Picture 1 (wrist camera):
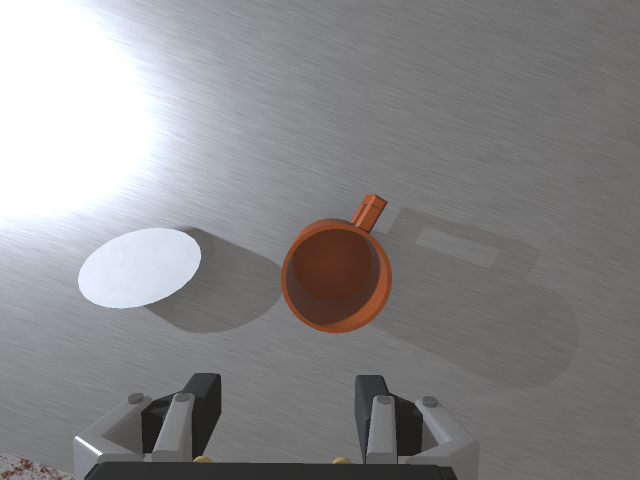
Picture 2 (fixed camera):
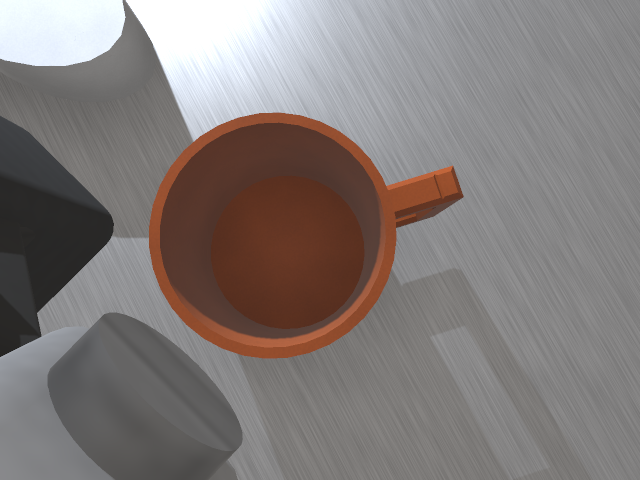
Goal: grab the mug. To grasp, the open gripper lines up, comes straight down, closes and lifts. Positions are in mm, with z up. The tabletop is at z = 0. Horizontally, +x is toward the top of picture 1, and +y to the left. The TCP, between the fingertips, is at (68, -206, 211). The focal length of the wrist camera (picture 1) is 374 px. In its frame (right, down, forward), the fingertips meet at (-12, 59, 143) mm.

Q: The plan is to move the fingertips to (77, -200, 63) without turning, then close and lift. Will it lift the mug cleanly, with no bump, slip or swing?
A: Yes.

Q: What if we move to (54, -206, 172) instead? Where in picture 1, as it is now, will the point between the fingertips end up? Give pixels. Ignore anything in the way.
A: (294, 380)

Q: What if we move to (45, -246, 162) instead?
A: (373, 387)

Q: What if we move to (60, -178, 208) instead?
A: (218, 411)

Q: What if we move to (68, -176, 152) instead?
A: (241, 338)

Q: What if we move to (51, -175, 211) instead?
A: (210, 437)

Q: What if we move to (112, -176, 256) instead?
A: (154, 322)

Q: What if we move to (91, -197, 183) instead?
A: (274, 314)

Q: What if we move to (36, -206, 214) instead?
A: (290, 476)
